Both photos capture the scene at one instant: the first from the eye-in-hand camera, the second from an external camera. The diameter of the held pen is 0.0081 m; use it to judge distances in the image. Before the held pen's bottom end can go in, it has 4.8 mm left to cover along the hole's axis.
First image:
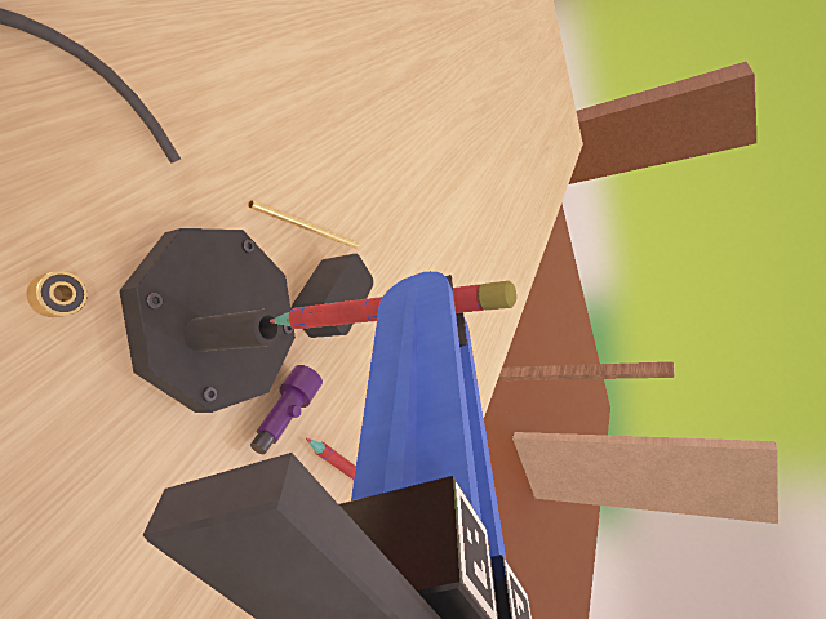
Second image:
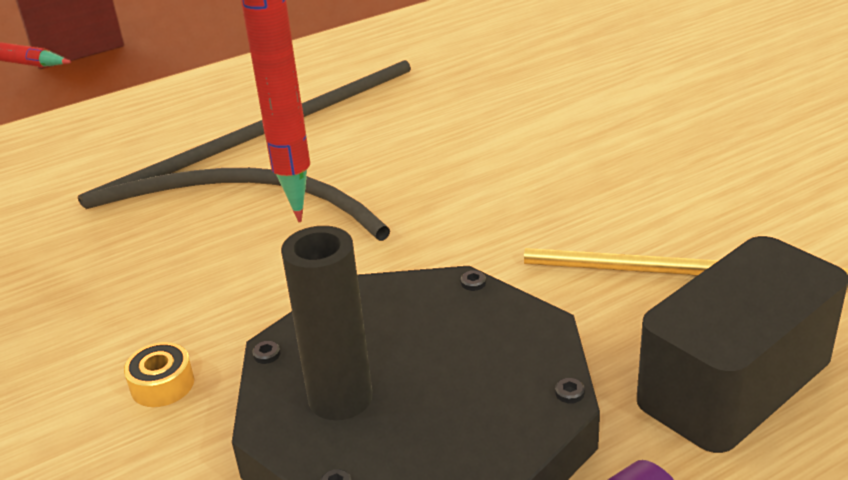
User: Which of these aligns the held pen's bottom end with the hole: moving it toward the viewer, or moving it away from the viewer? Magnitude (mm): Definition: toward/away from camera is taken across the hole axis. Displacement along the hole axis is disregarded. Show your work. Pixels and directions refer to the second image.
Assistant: The second image: leading end at [299, 221], hole at [317, 245]
The first image: leading end at [270, 321], hole at [268, 327]
Let g be the gap along the axis, d the offset away from the second image's camera, and s the offset to the right in the second image
s ≈ -2.8 mm
In the second image it looks 5.6 mm out along the axis: 0.82 g + 0.57 d = 5.6
In the first image it looks -2.3 mm across the axis (down is positive): -0.98 d - 0.2 s = -2.3
Solving: g = 4.8 mm, d = 2.9 mm
So: Toward, 2.9 mm
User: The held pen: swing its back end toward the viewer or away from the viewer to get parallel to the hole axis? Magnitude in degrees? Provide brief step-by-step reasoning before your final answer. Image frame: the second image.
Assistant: Leading end at [299, 221]
30 mm back along its center line: [279, 94]
If it were straight, that would be at [278, 94]
The difference has a component of 0.0 px away from the viewer
At about 2.28 px/mm, that's 0.0 / 2.28 = 0.0 mm
Its back end leans asin(0.0 / 30) = 0° that way
So: 0 degrees
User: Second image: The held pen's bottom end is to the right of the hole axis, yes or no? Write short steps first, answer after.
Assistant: Leading end at [299, 221], hole at [317, 245]
Gap along the axis ≈ 4.8 mm
Pushed straight in, it lands at [303, 240]
Its miss has a component of 13.0 px to the left
Scale that way ≈ 4.72 px/mm
Offset = 13.0 / 4.72 = 2.8 mm
So: No
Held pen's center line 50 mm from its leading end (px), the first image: [373, 309]
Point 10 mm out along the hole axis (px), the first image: [286, 325]
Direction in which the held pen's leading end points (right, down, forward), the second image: [0.06, 0.82, 0.57]
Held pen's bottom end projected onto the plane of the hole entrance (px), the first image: [261, 322]
